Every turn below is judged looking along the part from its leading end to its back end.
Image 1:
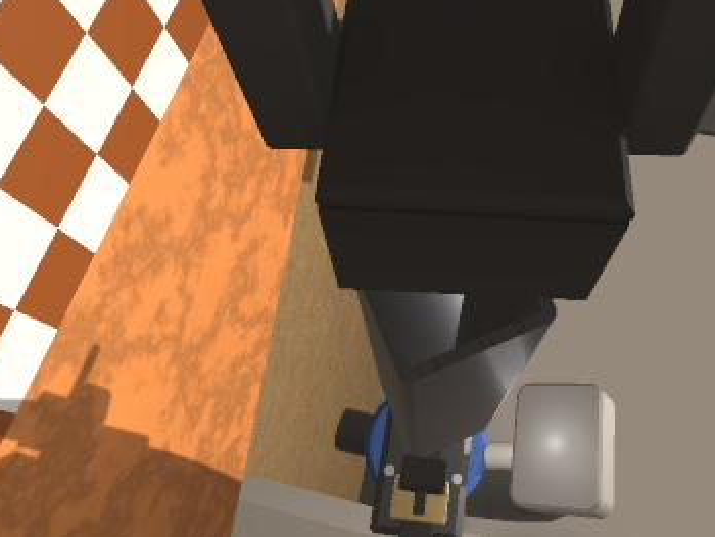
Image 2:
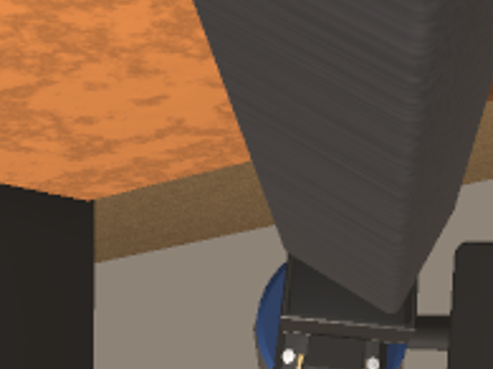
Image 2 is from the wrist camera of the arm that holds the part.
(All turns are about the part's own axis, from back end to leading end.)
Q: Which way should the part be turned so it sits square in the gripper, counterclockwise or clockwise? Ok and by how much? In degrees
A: clockwise, 31°

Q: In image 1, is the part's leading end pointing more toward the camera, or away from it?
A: toward

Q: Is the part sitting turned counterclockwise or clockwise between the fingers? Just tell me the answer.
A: counterclockwise
